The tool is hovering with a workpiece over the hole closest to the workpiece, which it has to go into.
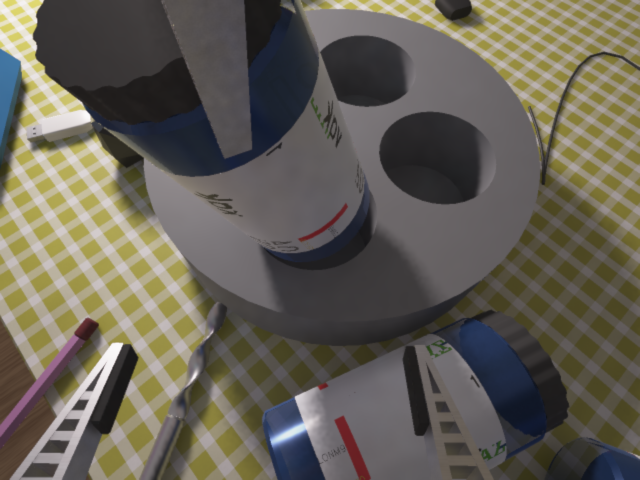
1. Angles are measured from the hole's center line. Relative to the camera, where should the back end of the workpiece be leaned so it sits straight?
Away from the camera
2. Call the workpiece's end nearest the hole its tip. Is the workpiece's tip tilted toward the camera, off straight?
No.
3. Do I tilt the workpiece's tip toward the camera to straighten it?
Yes.
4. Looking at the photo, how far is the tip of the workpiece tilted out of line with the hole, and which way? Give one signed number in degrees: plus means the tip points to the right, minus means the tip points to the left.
17°
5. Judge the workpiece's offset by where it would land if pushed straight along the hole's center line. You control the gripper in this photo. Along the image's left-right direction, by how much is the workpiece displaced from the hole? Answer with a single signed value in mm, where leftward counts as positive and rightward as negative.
+2.8 mm
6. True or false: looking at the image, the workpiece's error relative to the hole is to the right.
False
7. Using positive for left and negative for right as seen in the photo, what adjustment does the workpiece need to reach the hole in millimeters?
-2.8 mm
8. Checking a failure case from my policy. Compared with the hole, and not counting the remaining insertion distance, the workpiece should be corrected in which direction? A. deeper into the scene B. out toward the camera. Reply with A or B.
A
